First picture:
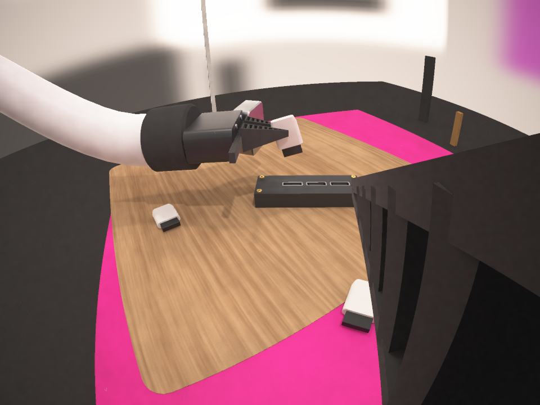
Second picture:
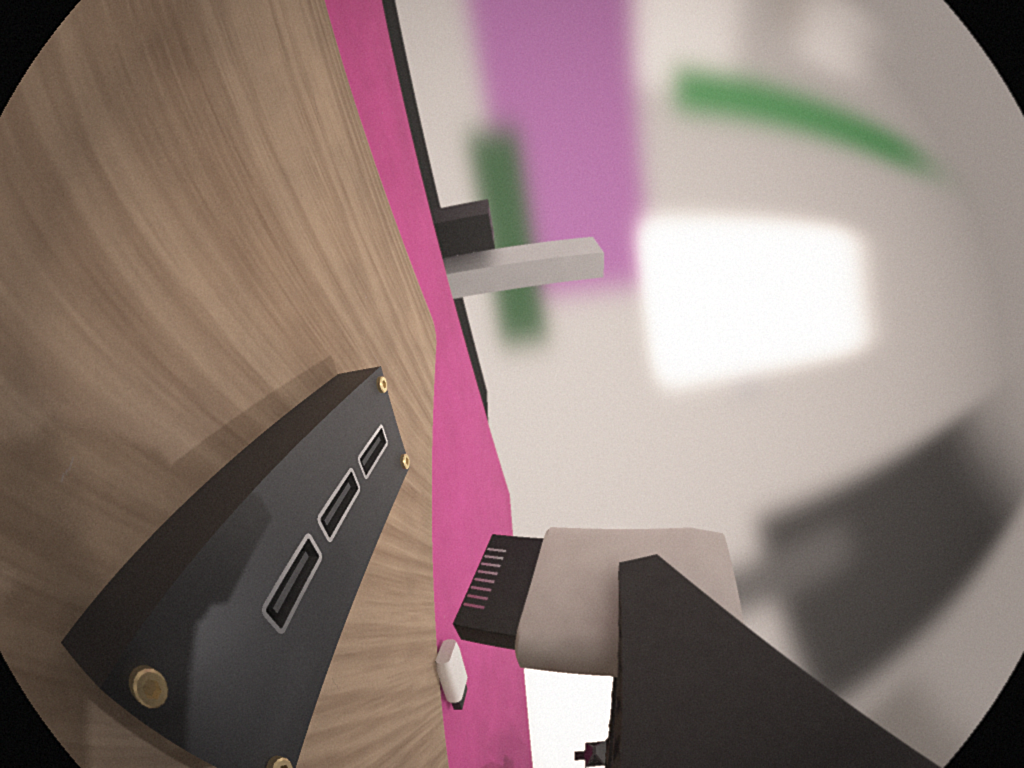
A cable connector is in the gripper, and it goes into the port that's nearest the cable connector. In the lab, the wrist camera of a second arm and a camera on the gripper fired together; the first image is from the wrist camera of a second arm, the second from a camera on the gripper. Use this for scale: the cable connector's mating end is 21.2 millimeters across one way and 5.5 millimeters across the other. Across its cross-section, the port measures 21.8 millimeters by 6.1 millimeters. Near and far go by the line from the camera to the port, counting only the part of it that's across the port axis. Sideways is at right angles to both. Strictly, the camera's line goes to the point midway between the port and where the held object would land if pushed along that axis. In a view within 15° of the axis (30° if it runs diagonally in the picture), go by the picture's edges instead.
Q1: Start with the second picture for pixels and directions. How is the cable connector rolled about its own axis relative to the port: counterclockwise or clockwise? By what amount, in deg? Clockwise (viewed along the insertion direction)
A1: counterclockwise, 1°
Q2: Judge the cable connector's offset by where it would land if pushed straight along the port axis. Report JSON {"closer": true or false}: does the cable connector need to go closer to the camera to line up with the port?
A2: {"closer": true}
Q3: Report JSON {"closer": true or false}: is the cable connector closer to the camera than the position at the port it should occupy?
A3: {"closer": false}
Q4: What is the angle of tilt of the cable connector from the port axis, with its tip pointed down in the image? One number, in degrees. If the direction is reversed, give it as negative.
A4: -13
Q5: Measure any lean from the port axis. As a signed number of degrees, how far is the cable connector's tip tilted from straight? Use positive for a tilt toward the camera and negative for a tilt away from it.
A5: -9°
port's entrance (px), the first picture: (292, 183)
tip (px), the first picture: (293, 153)
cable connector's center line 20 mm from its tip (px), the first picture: (288, 137)
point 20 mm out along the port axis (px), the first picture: (292, 168)
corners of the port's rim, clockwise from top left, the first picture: (283, 182), (301, 182), (301, 185), (283, 185)
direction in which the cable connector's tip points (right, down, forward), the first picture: [0.32, 0.79, 0.53]
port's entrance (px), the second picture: (294, 581)
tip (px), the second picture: (476, 583)
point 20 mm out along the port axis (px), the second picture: (377, 587)
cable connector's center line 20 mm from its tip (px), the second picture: (591, 595)
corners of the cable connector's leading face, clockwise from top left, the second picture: (491, 533), (496, 551), (459, 640), (451, 624)
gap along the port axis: 39 mm
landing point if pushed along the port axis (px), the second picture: (298, 579)
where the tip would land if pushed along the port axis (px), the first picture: (293, 184)
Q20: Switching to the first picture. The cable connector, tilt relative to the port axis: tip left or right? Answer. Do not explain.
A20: right
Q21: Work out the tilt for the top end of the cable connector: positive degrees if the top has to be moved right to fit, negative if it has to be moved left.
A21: +15°
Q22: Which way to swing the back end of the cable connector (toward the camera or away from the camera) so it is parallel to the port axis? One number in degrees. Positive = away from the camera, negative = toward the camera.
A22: 1
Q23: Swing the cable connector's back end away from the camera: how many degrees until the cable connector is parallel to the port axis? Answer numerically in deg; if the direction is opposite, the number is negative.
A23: 1
